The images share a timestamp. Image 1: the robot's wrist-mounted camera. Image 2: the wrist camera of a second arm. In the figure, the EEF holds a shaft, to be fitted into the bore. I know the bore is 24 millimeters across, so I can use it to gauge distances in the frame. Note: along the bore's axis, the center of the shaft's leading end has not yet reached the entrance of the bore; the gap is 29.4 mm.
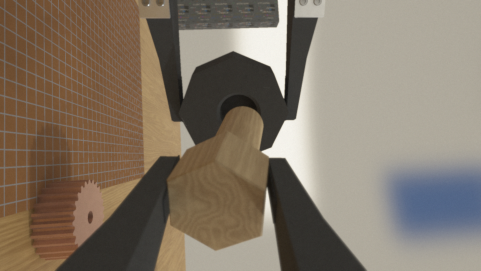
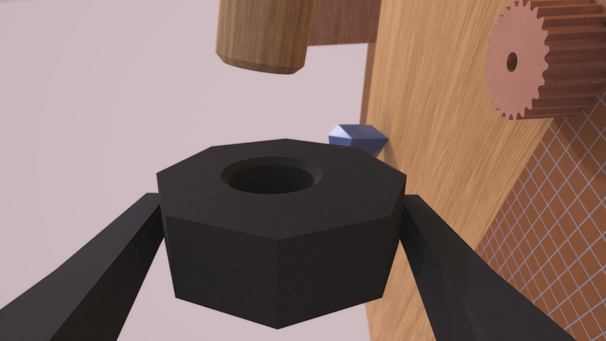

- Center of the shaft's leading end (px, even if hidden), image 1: [243, 124]
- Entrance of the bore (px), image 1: [238, 113]
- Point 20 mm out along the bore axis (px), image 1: [239, 126]
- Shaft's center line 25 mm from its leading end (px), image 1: [236, 144]
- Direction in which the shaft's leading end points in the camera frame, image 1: [0.13, -0.40, 0.91]
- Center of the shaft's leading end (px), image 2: [259, 66]
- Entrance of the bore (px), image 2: [272, 173]
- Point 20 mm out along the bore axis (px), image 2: [271, 101]
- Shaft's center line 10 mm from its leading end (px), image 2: [264, 23]
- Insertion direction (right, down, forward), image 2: [-0.02, 0.94, 0.35]
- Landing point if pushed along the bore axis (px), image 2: [261, 180]
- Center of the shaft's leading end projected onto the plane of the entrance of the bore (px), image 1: [242, 106]
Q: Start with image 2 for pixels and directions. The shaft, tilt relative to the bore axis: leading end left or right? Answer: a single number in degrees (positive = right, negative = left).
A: -9
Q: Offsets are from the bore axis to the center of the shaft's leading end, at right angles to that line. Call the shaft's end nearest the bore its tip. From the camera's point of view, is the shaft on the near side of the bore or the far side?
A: The near side.
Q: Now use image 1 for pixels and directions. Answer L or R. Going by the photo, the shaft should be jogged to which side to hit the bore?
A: L
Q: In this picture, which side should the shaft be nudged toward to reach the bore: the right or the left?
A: It should be nudged toward the left.
